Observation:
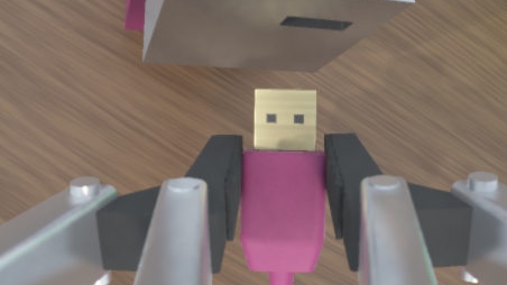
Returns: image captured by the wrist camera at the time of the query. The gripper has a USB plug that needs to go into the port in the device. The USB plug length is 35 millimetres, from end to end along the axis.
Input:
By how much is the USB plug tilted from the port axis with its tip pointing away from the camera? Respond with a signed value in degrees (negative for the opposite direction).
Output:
-11
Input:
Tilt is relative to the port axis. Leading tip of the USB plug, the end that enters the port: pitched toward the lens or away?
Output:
Toward the lens
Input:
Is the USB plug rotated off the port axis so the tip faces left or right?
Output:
right
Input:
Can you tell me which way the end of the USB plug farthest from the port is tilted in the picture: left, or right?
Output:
Left
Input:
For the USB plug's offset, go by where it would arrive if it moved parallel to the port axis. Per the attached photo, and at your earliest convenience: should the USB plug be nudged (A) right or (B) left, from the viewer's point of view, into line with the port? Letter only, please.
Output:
A
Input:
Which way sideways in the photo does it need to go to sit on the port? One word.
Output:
right
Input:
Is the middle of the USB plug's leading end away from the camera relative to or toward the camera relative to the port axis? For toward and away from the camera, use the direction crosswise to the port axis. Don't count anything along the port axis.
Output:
away
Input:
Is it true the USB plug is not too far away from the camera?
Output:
No
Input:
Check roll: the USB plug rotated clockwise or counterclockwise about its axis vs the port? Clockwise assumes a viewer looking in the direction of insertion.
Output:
counterclockwise
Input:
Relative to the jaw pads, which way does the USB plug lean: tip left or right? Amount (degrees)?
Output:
right, 2°
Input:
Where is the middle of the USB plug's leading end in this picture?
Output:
(285, 89)
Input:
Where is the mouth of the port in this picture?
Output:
(316, 23)
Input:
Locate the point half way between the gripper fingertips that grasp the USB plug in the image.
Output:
(283, 156)
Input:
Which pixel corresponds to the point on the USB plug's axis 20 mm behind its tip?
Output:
(283, 191)
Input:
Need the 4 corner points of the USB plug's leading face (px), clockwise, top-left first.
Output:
(254, 88), (317, 89), (315, 90), (255, 89)
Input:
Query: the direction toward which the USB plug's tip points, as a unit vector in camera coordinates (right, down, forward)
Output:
[0.02, -1.00, 0.04]
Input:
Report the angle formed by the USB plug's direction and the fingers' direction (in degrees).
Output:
76°
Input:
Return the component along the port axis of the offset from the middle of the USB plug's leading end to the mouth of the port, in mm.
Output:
8.1 mm
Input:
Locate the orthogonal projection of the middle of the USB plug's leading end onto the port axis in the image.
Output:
(318, 68)
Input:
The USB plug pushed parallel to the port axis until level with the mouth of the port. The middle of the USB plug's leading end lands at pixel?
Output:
(284, 50)
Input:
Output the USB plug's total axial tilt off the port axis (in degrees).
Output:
12°
